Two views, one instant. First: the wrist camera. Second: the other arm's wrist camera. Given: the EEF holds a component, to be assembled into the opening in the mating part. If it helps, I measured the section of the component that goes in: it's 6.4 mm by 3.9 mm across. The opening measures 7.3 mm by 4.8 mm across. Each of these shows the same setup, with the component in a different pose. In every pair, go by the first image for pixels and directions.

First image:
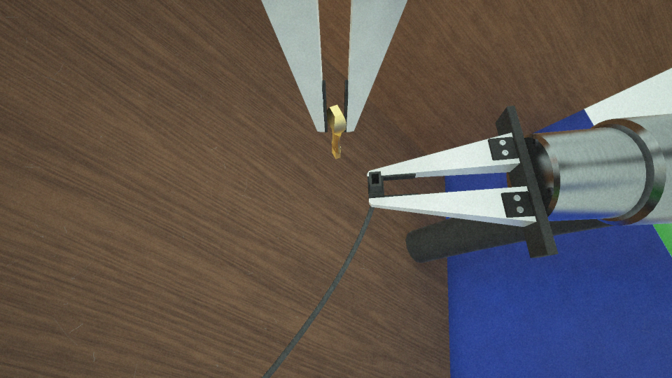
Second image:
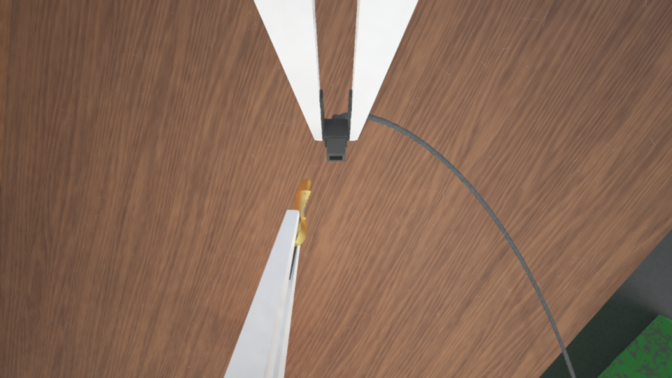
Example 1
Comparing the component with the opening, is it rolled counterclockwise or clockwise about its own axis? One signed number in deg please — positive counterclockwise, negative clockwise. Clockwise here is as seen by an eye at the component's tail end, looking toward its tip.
+23
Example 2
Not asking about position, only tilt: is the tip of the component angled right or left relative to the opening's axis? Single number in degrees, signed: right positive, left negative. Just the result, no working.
-10
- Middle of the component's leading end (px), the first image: (336, 155)
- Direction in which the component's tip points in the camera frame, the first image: [0.00, 0.44, 0.90]

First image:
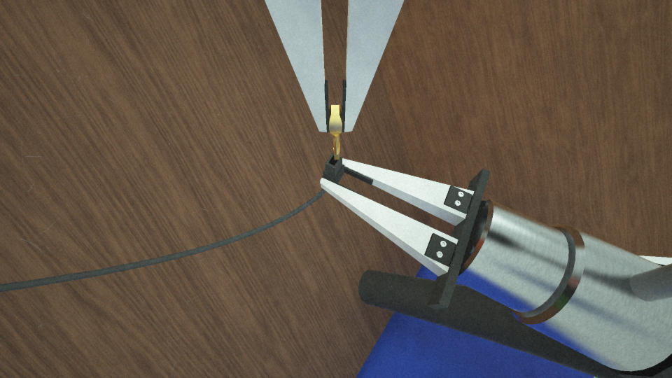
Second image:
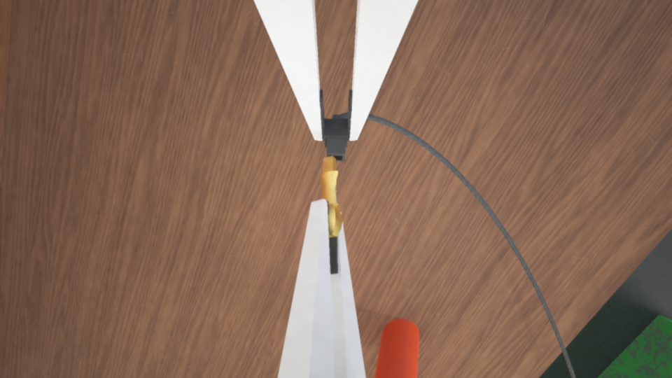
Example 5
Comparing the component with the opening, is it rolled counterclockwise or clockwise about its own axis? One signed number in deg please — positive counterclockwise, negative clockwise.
+28
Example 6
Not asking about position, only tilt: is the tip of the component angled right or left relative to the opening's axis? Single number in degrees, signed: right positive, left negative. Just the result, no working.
+2
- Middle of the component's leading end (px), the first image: (336, 156)
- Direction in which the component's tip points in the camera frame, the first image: [0.02, 0.48, 0.88]

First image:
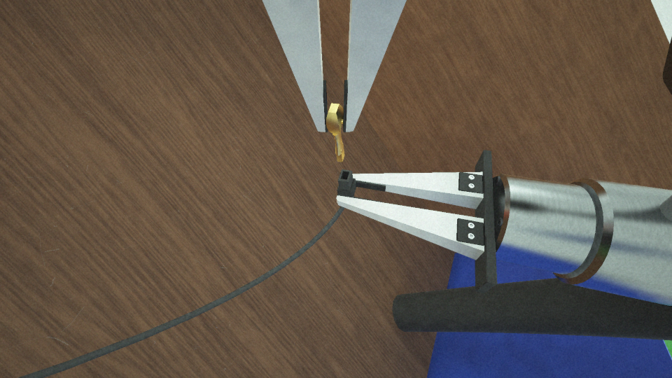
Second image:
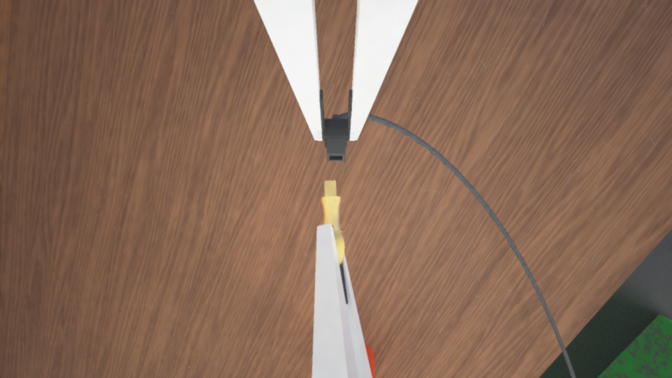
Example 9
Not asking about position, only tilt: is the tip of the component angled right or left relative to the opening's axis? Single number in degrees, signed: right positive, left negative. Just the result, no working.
0
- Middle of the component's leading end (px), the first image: (341, 158)
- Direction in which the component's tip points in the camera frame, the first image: [0.11, 0.54, 0.84]
